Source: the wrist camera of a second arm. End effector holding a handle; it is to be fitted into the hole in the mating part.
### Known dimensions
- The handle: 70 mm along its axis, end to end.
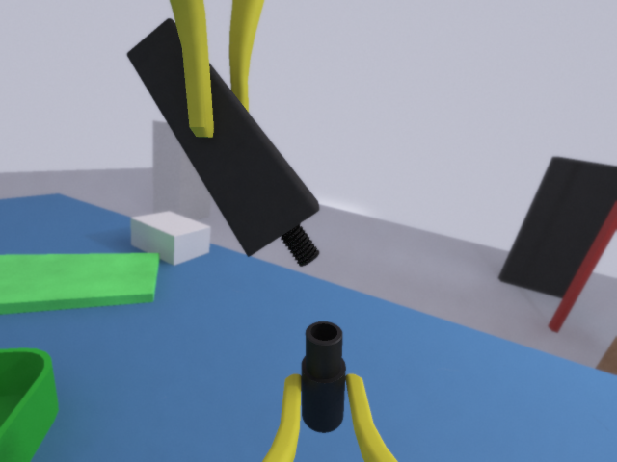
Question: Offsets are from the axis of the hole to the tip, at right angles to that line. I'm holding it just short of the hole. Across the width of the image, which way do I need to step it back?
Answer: To the right.
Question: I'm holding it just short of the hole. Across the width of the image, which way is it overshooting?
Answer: To the left.
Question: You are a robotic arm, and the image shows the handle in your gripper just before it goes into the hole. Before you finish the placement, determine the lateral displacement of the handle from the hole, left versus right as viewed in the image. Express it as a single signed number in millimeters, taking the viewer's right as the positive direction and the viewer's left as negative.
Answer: -4.8 mm
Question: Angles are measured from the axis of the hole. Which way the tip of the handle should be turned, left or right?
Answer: It should be turned to the left.
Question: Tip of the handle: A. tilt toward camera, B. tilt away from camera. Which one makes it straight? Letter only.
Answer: B
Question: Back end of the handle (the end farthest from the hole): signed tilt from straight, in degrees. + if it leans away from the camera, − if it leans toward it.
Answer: 3°
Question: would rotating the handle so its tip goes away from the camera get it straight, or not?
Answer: yes
